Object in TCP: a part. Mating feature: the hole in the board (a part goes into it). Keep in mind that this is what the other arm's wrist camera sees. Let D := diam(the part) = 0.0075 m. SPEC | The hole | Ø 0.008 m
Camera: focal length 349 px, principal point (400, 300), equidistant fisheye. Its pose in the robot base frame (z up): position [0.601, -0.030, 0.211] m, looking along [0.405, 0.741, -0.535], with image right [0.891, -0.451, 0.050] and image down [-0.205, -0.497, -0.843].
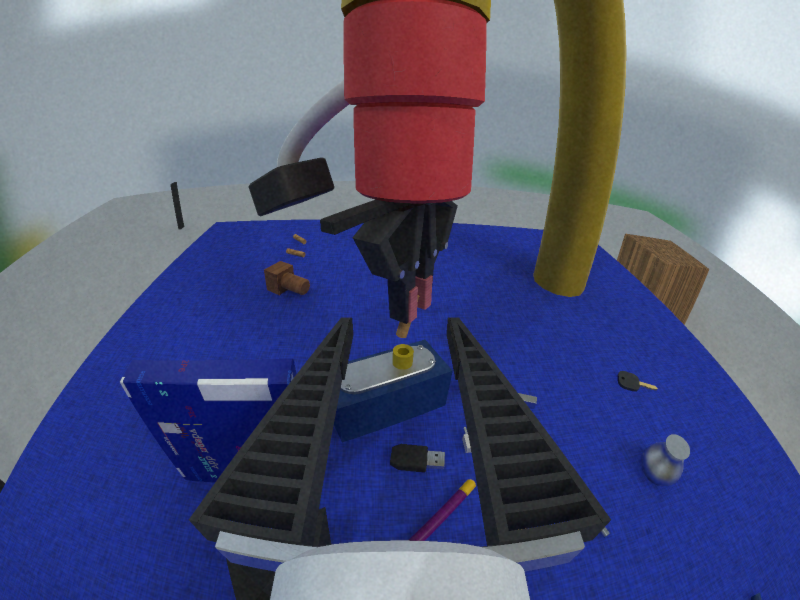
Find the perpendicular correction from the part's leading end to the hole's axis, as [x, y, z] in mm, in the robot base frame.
[1.1, -2.4, 0.0]

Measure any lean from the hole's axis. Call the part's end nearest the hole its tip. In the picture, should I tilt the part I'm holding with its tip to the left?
No

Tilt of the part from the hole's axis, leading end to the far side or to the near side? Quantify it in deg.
Unclear from this view: somewhere between 25.0 degrees to the near side and 3.0 degrees to the far side. A closer look or another angle would help.

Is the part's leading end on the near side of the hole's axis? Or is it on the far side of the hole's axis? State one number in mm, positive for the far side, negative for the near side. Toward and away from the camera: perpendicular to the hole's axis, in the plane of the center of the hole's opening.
1.6

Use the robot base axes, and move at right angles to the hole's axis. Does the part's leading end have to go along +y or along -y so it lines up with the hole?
-y

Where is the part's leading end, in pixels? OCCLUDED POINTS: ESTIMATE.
(401, 335)

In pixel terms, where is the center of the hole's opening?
(403, 350)

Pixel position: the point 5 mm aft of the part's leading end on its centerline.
(403, 328)

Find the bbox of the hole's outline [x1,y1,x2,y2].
[397, 347, 409, 354]

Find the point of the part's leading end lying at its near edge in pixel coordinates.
(401, 337)

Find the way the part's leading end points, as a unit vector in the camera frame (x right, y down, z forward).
[-0.26, 0.89, 0.37]

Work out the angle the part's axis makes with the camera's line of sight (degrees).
62.9

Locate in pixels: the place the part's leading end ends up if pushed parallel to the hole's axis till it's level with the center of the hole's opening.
(400, 349)

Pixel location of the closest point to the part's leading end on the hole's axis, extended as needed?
(404, 336)
